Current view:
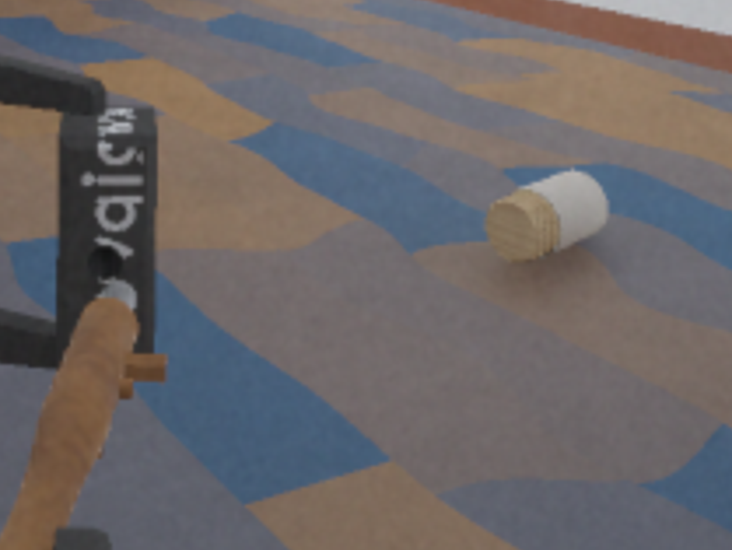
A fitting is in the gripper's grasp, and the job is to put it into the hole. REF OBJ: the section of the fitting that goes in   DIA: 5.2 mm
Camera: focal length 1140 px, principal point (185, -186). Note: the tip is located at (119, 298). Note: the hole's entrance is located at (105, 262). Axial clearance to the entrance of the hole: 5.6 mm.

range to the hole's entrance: 18.9 cm
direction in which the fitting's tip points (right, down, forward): [0.07, 0.07, 1.00]
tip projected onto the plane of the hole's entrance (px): (118, 281)
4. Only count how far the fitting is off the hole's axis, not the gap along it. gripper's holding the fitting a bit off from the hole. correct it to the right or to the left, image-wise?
to the left
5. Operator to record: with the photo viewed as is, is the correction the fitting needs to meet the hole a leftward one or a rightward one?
Leftward
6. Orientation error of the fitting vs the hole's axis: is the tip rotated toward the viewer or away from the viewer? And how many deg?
6 deg away
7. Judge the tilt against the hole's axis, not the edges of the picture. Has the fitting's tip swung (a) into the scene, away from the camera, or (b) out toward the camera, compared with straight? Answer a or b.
a
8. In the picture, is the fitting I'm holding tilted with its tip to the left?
No
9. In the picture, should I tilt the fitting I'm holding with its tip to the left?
Yes
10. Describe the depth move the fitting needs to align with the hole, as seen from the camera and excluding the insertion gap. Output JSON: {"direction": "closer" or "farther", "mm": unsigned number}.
{"direction": "closer", "mm": 3.0}
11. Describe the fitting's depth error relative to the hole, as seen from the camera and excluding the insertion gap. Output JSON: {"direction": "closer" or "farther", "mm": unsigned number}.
{"direction": "farther", "mm": 3.0}
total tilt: 9 deg
